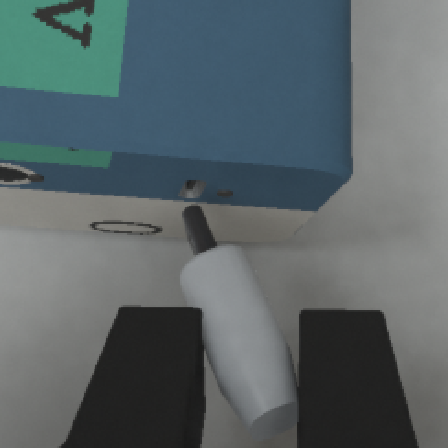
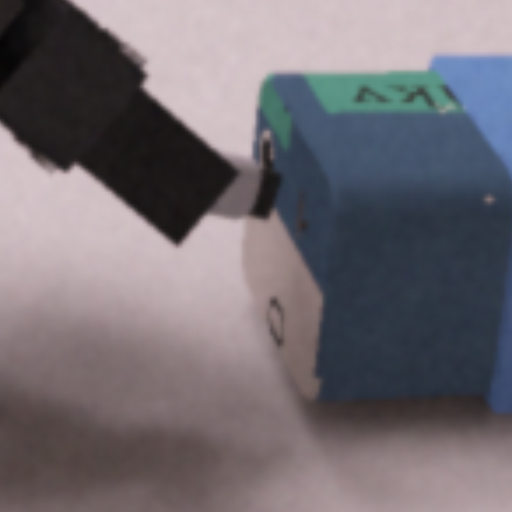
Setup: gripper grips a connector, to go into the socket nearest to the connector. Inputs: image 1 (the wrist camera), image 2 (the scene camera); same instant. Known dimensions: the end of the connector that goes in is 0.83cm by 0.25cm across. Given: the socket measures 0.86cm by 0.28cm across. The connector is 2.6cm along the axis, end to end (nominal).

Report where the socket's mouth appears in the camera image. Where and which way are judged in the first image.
[192, 189]
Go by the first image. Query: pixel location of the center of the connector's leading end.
[193, 222]
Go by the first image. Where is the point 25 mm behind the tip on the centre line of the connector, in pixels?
[273, 412]
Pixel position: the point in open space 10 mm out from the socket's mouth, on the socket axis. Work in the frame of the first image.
[187, 269]
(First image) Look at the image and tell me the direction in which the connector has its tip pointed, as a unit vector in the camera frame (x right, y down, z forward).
[-0.39, -0.66, 0.64]
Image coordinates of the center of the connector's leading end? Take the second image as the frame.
[272, 196]
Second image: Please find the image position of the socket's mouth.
[299, 214]
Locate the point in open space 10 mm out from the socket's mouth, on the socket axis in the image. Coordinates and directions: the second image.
[241, 216]
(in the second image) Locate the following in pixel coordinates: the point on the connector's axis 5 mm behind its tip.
[250, 190]
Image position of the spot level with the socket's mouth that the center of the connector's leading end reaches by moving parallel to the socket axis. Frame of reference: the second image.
[302, 195]
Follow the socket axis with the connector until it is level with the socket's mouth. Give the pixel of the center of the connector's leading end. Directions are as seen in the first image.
[196, 181]
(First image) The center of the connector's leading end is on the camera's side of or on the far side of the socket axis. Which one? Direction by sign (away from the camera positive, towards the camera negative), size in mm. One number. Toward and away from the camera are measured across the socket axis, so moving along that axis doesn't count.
-3.4
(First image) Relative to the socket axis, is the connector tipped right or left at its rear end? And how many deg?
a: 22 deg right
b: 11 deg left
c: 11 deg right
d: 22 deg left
a
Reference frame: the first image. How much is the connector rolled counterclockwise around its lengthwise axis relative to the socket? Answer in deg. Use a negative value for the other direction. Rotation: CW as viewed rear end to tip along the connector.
13
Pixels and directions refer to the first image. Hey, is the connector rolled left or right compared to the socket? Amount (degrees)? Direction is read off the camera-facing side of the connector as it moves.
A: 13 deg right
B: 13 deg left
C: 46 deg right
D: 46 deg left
B
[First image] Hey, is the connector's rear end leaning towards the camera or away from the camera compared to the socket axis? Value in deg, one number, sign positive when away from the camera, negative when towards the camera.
-20
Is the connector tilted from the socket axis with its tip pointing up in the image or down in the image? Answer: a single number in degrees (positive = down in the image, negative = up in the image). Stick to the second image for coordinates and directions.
11
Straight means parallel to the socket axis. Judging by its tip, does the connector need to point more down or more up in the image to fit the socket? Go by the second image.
up
